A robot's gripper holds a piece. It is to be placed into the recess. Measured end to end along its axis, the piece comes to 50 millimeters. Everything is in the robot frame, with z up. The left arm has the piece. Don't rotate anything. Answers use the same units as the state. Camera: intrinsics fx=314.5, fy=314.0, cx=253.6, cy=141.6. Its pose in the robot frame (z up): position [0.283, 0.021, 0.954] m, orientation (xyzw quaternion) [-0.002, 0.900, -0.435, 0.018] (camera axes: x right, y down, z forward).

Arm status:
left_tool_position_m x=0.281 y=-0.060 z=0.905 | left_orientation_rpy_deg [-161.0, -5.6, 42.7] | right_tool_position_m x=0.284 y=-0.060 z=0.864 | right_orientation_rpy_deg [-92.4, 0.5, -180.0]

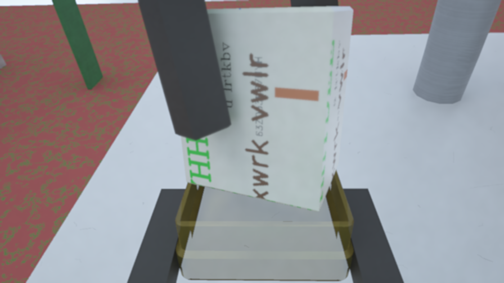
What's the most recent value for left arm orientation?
[-161.0, -5.6, 42.7]
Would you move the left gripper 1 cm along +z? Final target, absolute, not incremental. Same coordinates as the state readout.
x=0.281 y=-0.060 z=0.915
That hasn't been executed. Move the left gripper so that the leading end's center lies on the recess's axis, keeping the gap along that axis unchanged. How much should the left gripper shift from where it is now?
x=0.001 y=0.000 z=0.000
